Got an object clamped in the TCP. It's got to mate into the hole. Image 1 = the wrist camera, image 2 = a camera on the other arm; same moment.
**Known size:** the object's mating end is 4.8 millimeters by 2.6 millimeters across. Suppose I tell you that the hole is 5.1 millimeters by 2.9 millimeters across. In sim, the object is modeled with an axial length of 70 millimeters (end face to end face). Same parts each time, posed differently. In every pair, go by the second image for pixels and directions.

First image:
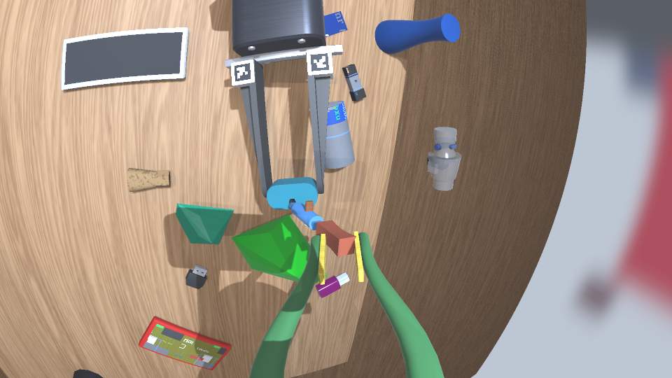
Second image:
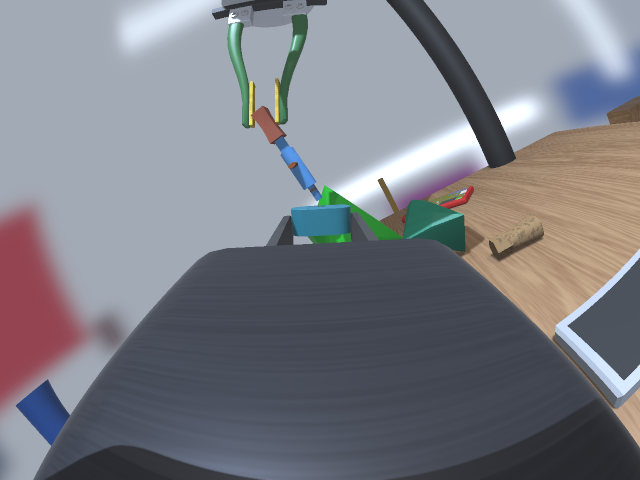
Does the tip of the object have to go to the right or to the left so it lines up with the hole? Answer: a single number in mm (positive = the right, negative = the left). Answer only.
0.5

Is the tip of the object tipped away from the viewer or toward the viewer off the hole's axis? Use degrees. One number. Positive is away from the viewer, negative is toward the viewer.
-1

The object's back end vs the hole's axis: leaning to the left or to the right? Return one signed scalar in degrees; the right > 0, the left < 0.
-31

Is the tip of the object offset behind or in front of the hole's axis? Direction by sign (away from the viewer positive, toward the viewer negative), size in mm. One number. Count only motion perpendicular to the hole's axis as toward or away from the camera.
1.0

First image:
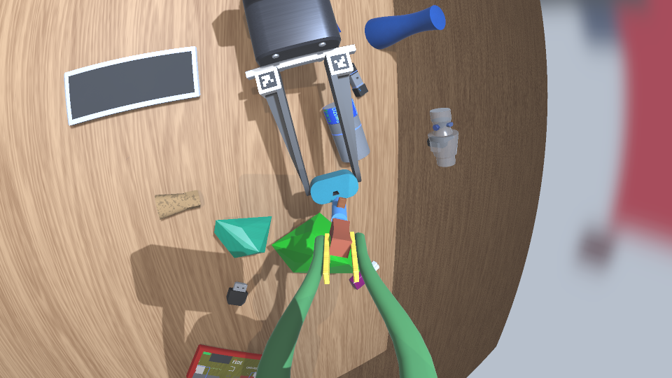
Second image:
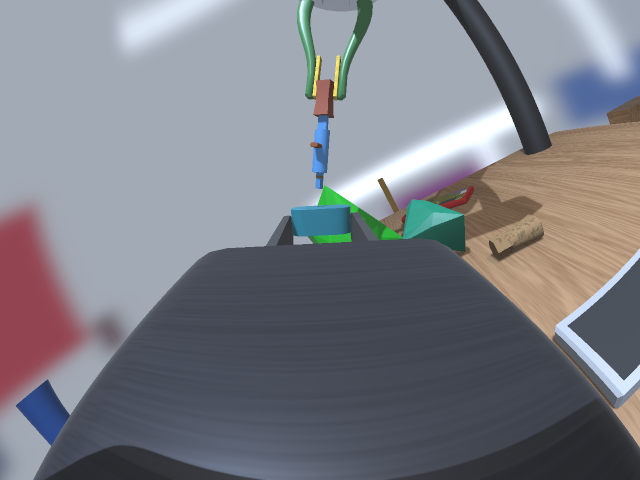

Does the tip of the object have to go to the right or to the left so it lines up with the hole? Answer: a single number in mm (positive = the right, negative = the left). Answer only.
0.8

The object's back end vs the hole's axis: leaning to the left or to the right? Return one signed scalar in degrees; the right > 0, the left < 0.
7

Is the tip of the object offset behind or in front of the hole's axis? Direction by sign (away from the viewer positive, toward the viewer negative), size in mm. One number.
0.9

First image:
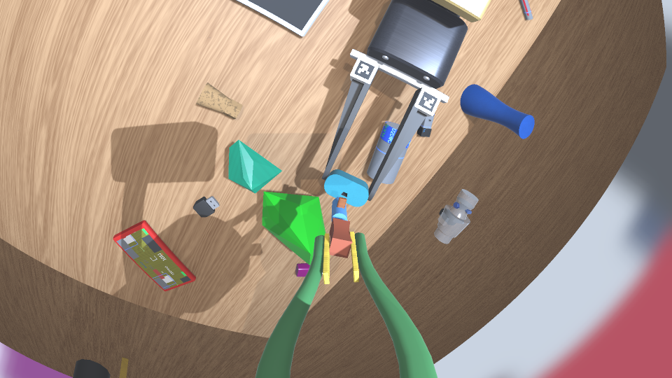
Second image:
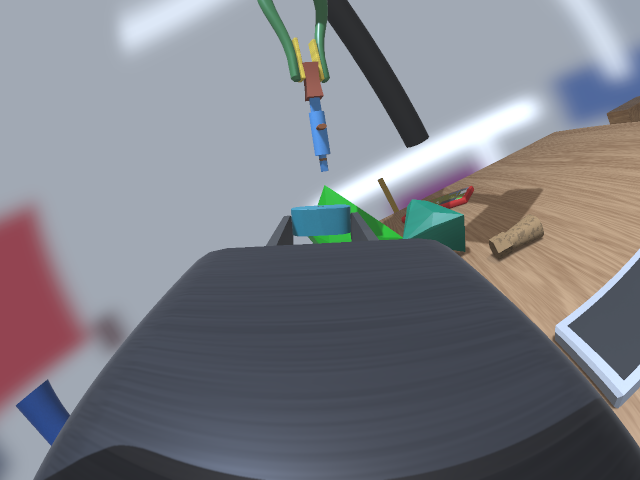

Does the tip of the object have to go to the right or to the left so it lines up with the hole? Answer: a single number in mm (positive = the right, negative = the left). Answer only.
-4.0

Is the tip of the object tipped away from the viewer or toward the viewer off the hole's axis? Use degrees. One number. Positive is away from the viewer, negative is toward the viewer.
3

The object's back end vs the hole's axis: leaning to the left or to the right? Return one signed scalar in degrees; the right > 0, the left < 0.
-6

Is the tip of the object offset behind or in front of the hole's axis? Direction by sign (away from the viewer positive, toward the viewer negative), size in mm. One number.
-2.6

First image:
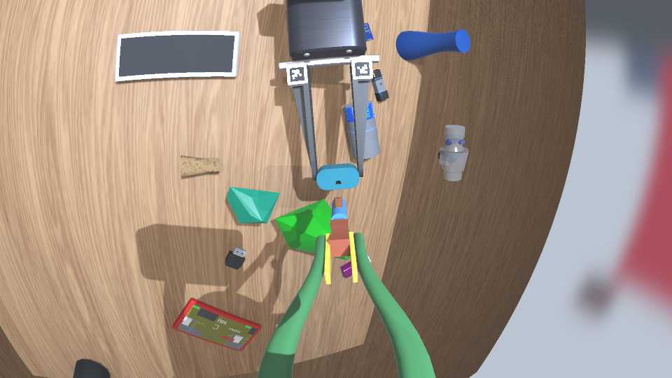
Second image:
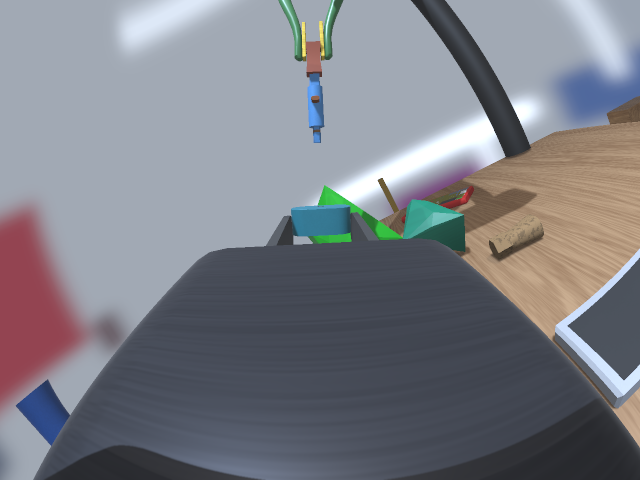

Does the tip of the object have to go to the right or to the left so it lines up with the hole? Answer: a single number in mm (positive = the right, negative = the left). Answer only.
0.0

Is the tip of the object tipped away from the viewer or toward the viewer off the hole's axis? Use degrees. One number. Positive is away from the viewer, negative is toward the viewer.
0

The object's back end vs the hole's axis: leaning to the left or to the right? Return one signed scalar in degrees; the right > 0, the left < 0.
0

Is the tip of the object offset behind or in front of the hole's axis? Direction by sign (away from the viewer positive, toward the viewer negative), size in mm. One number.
0.0

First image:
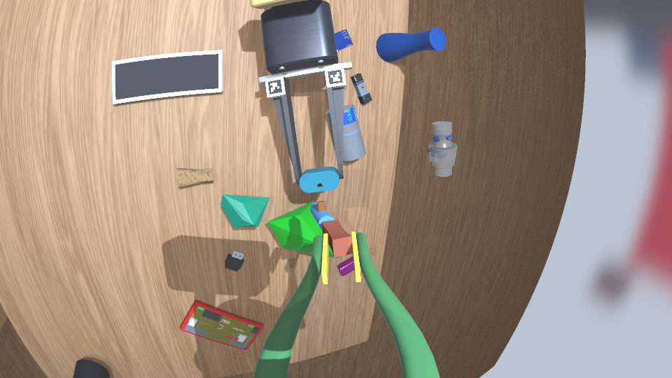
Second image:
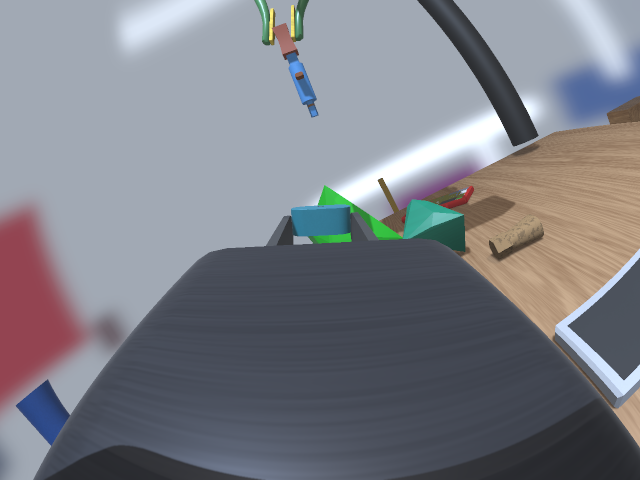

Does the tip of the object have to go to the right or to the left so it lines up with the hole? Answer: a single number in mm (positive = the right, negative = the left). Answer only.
0.6

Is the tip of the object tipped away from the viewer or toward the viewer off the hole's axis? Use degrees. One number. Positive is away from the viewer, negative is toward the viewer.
1

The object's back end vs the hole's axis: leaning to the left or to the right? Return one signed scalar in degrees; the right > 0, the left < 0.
-17

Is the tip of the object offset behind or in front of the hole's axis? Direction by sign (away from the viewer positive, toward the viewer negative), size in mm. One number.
-3.0
